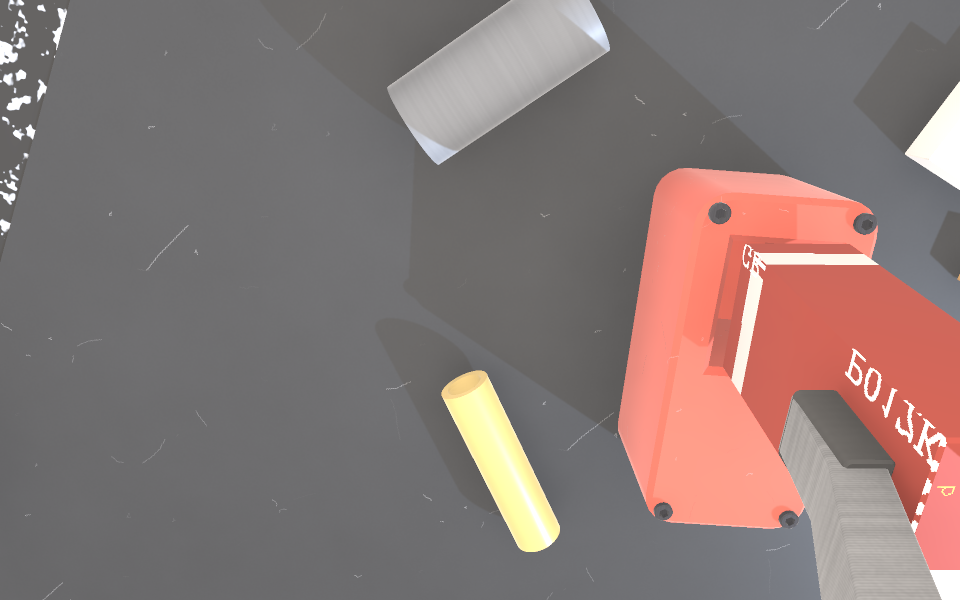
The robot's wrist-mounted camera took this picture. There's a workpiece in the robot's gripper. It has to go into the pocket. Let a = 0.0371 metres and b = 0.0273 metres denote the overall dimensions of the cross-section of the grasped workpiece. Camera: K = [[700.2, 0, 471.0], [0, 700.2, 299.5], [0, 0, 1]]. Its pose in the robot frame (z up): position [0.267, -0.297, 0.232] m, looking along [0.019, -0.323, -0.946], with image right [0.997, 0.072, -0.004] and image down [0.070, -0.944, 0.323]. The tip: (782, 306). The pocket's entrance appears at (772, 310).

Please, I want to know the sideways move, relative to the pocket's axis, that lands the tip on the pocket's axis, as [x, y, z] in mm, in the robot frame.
[-0.3, -3.0, 0.0]
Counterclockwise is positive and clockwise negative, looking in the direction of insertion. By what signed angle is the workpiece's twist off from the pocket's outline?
+4°
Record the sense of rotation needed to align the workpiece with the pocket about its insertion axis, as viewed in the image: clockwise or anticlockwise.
clockwise
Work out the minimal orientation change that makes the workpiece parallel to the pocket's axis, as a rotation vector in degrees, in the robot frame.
[-6, 0, 0]
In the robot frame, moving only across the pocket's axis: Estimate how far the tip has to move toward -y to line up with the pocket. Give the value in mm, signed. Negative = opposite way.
+3
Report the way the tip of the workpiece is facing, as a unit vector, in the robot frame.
[-0.01, 0.10, -0.99]
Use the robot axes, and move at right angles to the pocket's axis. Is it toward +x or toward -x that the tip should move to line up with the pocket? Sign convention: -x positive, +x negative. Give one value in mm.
0
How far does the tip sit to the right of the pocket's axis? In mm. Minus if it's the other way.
+1
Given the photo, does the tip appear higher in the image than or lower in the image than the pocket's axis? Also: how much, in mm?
higher, 3 mm
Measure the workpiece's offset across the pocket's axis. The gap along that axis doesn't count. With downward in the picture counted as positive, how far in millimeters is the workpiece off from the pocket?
-3 mm
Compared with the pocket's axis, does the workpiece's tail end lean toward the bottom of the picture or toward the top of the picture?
down
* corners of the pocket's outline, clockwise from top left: (735, 242), (837, 249), (806, 375), (710, 368)
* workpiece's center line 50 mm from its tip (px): (878, 409)
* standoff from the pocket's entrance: 5 mm
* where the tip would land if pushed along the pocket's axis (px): (775, 300)
